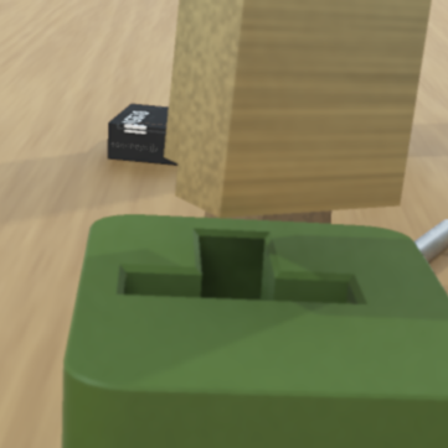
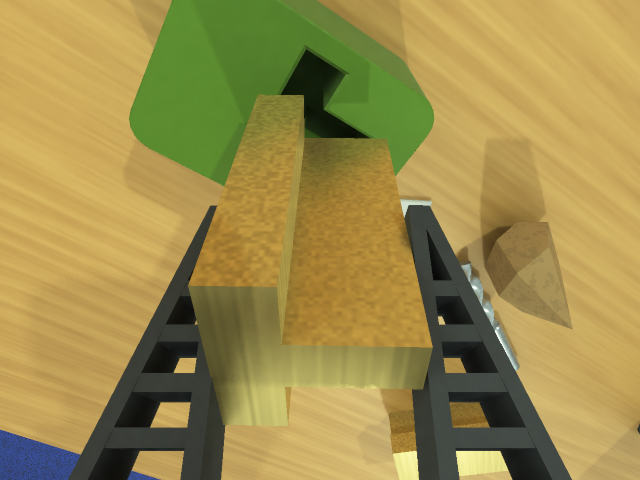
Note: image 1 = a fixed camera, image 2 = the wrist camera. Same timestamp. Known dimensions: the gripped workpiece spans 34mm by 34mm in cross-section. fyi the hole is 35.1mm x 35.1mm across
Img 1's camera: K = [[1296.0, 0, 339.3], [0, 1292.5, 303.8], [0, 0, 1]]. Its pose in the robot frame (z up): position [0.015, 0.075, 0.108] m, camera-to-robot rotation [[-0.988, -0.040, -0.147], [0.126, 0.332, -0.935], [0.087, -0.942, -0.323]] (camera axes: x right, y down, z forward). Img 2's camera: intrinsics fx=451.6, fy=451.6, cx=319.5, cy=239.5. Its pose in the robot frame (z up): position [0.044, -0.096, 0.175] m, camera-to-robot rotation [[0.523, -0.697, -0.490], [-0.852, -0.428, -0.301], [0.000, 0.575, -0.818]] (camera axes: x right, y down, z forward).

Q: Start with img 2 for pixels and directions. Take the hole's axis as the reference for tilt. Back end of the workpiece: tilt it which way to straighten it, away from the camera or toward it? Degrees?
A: Toward the camera, 3°

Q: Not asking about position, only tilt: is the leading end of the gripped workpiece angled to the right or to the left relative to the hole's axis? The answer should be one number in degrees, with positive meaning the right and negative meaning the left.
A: 1

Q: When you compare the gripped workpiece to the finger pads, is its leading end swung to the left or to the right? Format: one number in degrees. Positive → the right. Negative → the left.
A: 1

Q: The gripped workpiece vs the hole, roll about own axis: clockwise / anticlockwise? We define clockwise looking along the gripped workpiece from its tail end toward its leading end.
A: Anticlockwise

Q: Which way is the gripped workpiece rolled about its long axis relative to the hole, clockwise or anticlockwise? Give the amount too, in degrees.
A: 32 degrees anticlockwise

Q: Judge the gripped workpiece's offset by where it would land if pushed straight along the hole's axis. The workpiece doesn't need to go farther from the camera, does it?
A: No, it doesn't.

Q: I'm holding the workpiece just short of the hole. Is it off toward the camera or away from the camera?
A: It's off away from the camera.

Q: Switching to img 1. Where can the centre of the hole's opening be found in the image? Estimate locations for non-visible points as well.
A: (237, 261)

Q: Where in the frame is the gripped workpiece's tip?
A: (249, 182)

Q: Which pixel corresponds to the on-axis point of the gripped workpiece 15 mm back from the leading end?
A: (260, 87)

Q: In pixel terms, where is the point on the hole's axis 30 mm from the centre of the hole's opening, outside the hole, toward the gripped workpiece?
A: (249, 76)

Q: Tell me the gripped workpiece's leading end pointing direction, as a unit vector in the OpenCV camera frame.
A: [-0.13, 0.94, 0.31]

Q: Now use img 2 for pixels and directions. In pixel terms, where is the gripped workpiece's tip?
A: (323, 155)

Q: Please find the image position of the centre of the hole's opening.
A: (326, 134)

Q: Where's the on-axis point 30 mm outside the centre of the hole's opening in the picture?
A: (328, 181)

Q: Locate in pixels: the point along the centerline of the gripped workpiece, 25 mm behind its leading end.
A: (322, 204)

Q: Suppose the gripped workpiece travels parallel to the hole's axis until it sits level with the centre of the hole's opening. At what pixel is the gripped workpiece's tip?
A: (323, 136)

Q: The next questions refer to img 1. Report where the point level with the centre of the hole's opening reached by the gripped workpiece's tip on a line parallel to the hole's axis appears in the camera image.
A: (243, 263)

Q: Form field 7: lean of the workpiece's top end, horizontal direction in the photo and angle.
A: Right, 3°

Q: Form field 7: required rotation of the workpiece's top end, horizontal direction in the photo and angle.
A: Left, 3°

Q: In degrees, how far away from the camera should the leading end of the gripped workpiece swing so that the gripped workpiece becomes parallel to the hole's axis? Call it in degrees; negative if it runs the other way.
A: 1

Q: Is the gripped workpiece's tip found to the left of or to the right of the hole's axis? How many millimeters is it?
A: 1.0 mm right

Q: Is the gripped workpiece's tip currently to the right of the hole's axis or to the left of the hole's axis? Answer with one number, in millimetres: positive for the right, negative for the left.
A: 1.0
